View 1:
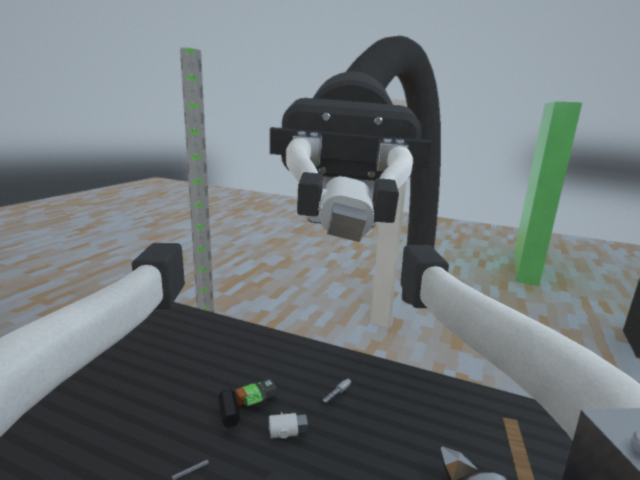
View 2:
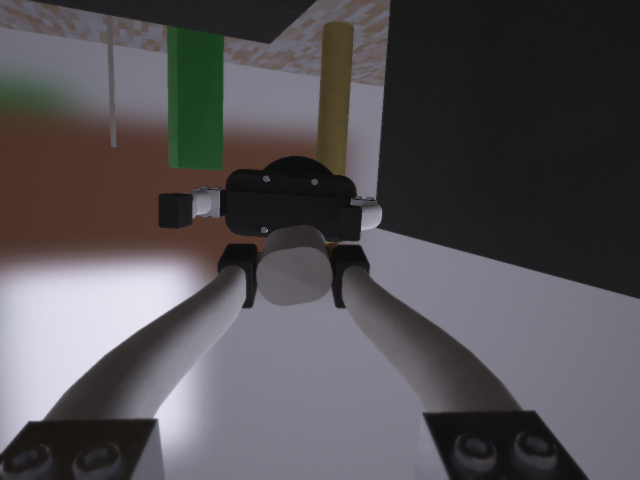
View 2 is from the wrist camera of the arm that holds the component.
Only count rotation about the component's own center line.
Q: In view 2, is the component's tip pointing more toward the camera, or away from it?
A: away
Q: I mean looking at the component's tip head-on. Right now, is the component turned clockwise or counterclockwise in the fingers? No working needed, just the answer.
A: clockwise
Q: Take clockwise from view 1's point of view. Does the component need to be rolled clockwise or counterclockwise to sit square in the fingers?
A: counterclockwise
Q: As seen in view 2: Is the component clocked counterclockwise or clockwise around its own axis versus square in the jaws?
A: counterclockwise
